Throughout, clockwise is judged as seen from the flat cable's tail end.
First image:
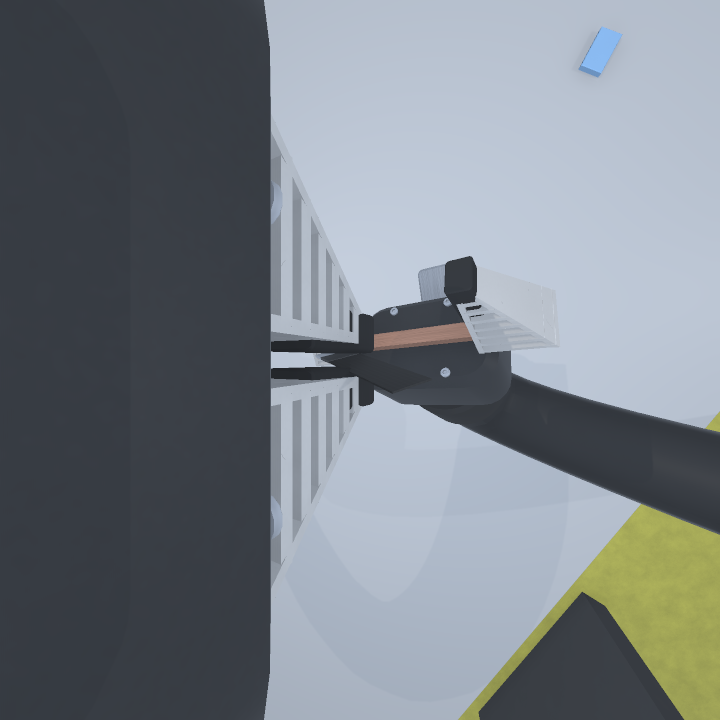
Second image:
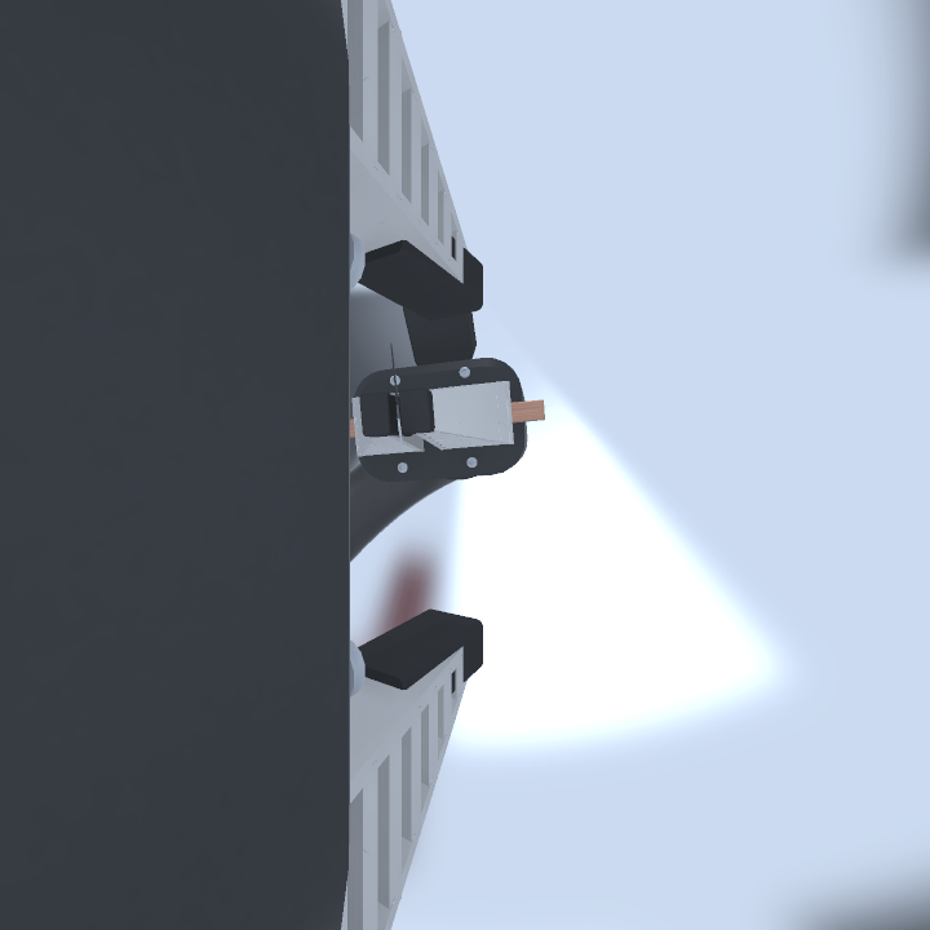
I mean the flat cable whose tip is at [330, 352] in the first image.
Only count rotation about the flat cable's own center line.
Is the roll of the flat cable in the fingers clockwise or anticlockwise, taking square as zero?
anticlockwise
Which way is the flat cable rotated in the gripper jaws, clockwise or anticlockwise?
anticlockwise
